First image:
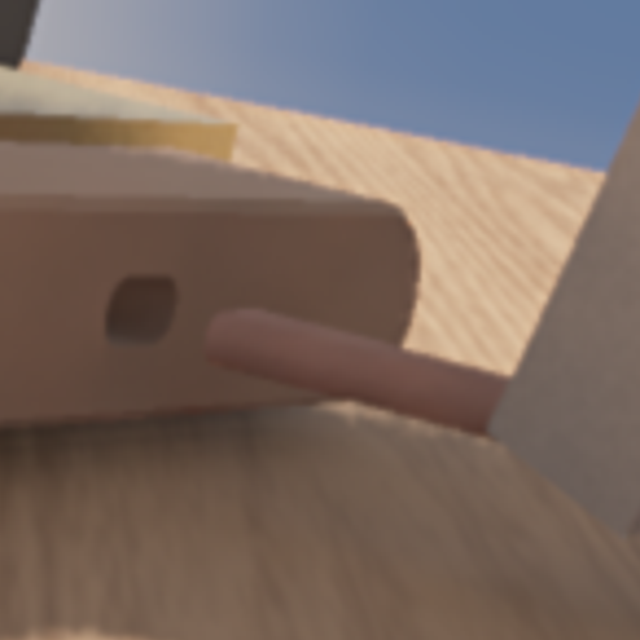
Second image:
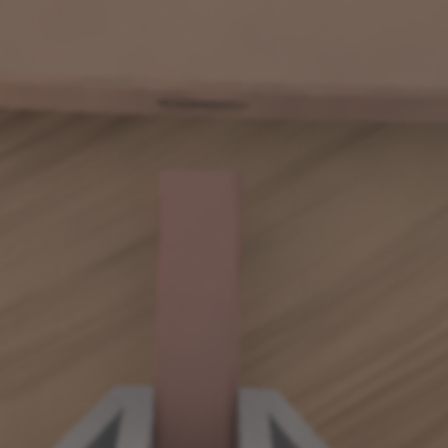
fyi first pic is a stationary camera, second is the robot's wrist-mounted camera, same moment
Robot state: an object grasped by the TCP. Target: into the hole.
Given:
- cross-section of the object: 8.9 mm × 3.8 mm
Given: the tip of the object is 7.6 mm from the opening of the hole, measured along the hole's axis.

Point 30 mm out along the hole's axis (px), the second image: [194, 378]
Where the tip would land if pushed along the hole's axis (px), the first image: [141, 311]

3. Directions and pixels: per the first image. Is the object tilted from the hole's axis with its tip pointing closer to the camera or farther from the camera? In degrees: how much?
Closer, 0.4°

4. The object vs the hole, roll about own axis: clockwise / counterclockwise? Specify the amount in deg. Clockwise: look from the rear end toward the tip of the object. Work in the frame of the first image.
0.0°
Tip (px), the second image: [201, 173]

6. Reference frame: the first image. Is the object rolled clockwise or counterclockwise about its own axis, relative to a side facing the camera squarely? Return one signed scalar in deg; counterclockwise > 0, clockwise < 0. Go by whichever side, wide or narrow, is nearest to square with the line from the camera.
7.9
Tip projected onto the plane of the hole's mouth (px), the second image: [204, 104]
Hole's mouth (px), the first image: [141, 311]
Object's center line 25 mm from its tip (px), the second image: [195, 402]
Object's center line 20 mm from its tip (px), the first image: [492, 405]
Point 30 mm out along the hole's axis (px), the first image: [523, 413]
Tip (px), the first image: [235, 336]
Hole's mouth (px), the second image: [204, 104]

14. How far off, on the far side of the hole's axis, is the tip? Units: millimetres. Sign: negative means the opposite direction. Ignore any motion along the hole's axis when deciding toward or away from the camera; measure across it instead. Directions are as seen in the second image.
0.1
